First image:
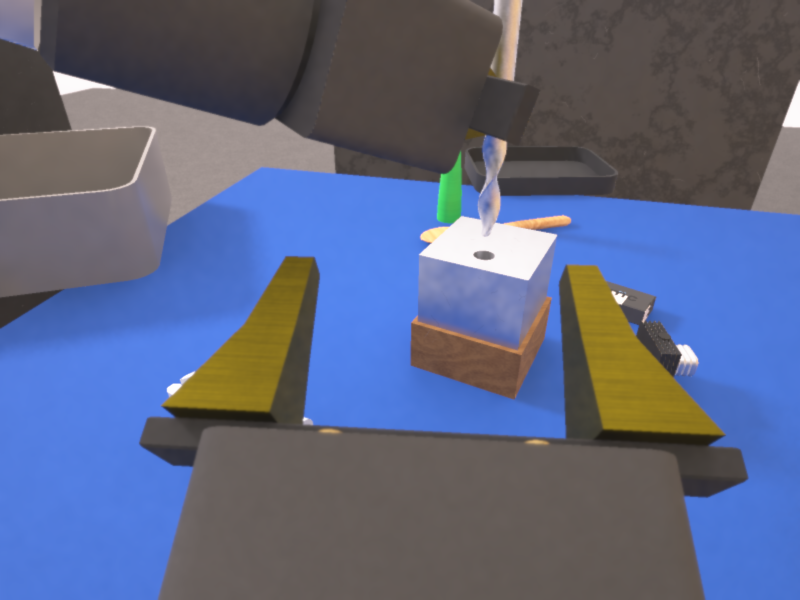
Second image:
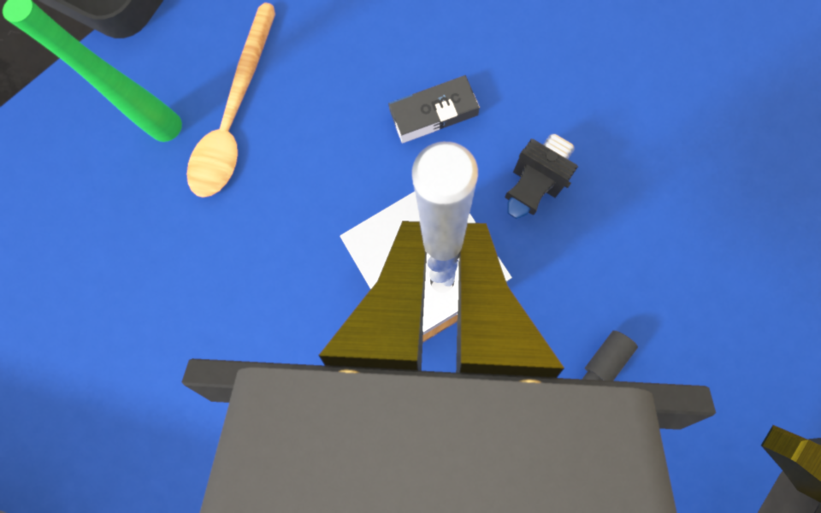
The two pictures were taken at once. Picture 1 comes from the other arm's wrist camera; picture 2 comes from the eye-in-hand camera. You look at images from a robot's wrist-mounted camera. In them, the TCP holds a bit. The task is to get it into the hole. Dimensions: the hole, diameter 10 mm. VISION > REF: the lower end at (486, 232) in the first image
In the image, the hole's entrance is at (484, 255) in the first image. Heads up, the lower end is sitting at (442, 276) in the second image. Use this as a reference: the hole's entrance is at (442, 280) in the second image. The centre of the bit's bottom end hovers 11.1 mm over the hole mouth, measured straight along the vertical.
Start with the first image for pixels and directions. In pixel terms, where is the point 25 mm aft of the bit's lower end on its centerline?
(491, 177)
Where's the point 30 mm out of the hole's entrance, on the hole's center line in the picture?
(490, 191)
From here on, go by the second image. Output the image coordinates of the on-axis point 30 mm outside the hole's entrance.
(442, 268)
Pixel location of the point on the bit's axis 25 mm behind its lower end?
(442, 265)
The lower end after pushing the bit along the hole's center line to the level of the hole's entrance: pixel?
(442, 280)
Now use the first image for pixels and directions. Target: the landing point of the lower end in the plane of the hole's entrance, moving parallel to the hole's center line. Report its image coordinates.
(484, 255)
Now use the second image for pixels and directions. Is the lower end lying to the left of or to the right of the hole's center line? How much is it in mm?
0 mm
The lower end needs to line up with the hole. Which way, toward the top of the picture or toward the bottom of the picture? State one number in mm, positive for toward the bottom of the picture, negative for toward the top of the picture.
0
